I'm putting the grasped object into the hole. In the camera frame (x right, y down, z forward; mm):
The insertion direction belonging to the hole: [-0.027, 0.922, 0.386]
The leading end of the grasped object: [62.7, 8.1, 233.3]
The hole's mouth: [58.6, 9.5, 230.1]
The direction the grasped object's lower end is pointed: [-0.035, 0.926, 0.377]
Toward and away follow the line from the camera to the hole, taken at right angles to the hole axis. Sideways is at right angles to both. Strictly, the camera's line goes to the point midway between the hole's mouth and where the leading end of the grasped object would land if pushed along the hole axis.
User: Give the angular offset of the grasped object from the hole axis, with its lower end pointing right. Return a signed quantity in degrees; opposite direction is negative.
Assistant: 0
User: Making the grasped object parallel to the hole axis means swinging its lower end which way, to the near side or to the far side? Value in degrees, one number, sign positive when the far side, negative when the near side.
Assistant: 1
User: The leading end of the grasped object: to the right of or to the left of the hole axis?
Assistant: Right
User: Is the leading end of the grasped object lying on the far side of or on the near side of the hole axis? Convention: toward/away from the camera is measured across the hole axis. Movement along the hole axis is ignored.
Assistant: Far side
